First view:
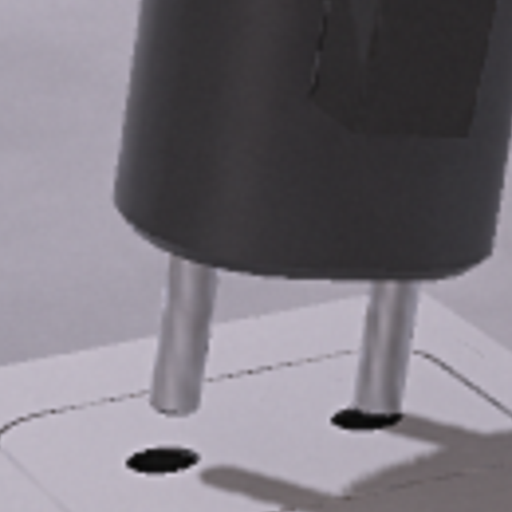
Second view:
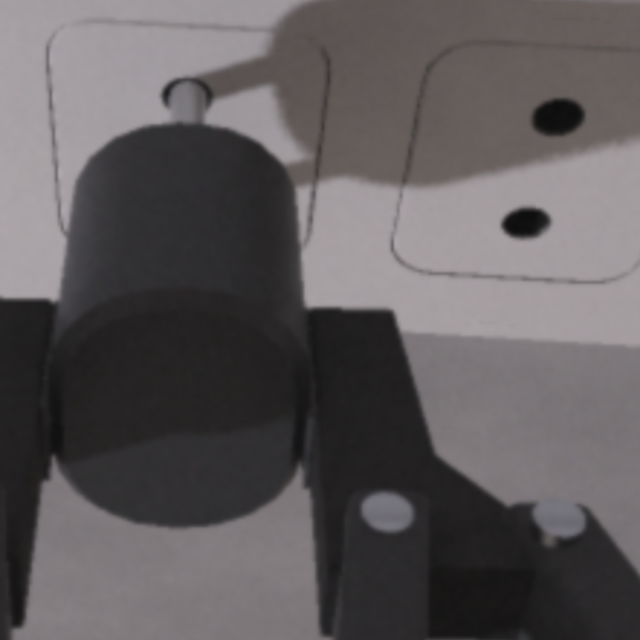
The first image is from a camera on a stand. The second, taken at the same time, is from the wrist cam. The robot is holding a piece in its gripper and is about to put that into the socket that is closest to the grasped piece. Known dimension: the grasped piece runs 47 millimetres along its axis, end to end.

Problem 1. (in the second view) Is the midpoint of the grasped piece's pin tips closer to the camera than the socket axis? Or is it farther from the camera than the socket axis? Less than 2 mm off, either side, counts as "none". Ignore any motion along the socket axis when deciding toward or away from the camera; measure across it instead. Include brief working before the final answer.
The second view: tip at [186, 161], socket at [185, 152]
The first view: tip at [275, 410], socket at [265, 438]
Let g be the gap along the axis, d the offset away from the second view's camera, and s the offset to the right in the second view
s ≈ 0.1 mm
In the second view it looks 1.1 mm out along the axis: 0.72 g + 0.7 d = 1.1
In the first view it looks 2.4 mm out along the axis: 0.94 g - 0.11 d - 0.34 s = 2.4
Solving: g = 2.5 mm, d = -1.0 mm
Final answer: none

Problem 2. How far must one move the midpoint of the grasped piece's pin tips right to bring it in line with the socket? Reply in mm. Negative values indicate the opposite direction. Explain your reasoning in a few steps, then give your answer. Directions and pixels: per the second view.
Tip at [186, 161], socket at [185, 152]
Gap along the axis ≈ 2.5 mm
Pushed straight in, it lands at [187, 146]
Its miss has a component of 1.0 px right
Scale that way ≈ 7.98 px/mm
Offset = 1.0 / 7.98 = 0.1 mm
Final answer: -0.1

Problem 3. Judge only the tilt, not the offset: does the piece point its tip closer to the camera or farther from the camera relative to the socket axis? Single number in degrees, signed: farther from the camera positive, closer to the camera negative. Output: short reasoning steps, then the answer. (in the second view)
If it were straight, the piece would be seen about 46° from end-on
It's seen about 34° from end-on
Its back end leans 46 - 34 = 12° closer to the camera, so its tip points farther from the camera
Final answer: 12

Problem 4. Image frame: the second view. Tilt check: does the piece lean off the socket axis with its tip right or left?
Left
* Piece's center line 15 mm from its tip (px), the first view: [300, 244]
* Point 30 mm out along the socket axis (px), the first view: [242, 106]
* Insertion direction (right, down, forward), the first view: [0.05, 0.96, 0.27]
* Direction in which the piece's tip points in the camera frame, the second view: [0.02, -0.63, 0.77]
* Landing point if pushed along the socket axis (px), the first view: [277, 437]
